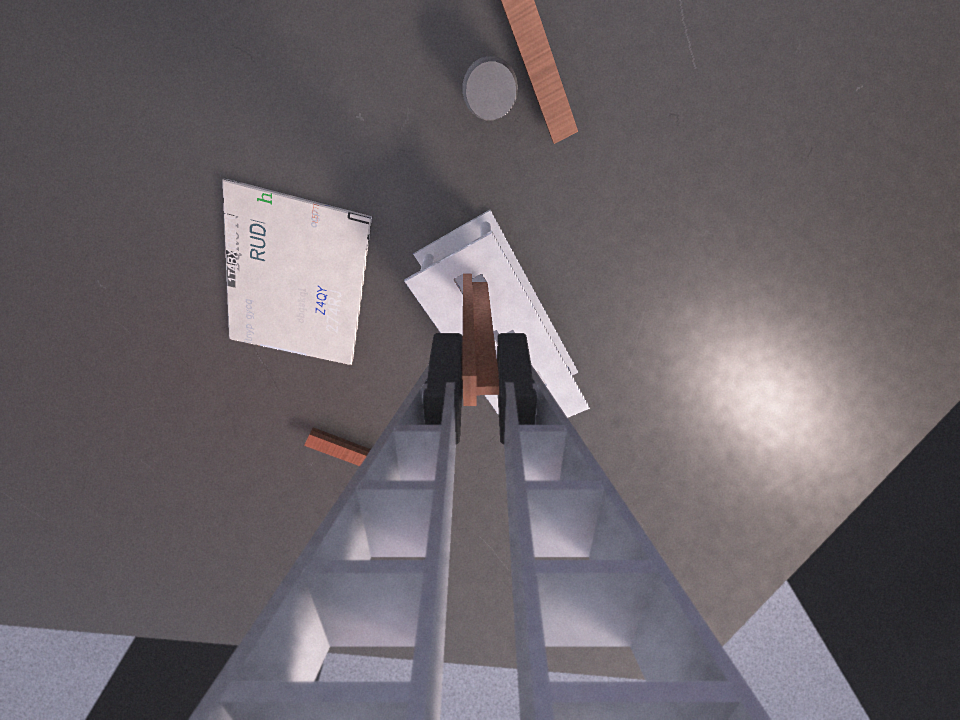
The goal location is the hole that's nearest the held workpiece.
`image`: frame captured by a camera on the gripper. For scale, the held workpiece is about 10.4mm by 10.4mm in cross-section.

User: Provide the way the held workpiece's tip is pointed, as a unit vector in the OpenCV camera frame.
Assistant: [-0.03, -0.53, 0.85]
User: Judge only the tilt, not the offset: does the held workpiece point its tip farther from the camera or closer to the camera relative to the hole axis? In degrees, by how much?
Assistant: 1° farther
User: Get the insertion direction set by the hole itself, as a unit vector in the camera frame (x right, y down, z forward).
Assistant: [0.00, -0.54, 0.84]
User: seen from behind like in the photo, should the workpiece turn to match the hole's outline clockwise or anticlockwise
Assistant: anticlockwise
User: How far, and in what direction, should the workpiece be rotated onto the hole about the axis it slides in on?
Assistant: 30 degrees counterclockwise
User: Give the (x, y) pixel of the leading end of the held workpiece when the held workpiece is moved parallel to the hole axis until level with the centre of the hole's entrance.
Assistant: (475, 284)
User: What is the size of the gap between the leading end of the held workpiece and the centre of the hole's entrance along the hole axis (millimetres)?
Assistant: 0
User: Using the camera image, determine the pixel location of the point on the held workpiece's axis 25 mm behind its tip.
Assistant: (476, 311)
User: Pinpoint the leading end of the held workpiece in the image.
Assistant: (475, 285)
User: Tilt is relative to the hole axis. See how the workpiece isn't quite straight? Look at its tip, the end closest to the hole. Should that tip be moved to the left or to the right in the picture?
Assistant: Right
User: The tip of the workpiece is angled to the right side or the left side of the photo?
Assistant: It is angled to the left side.
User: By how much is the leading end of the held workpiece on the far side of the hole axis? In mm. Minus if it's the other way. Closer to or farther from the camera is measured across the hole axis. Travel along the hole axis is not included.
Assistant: 0
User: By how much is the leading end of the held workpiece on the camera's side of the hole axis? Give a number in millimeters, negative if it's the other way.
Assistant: 0
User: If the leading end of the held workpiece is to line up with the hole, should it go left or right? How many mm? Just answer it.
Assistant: 1 mm left
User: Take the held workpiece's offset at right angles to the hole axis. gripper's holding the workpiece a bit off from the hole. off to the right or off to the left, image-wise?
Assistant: to the right
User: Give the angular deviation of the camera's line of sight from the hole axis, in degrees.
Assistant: 23
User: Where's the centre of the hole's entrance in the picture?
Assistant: (472, 284)
